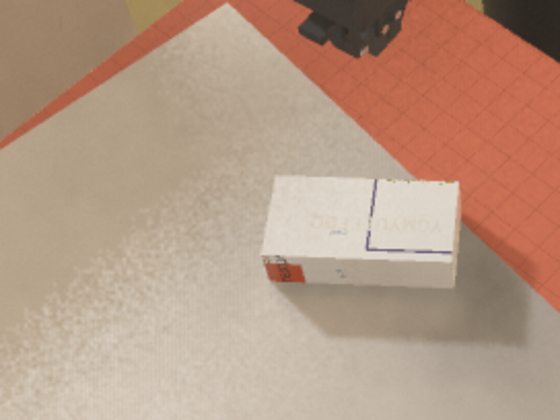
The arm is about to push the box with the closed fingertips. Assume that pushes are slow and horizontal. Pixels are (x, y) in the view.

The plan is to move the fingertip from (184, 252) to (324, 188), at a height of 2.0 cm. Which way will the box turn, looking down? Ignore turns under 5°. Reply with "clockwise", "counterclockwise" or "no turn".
clockwise
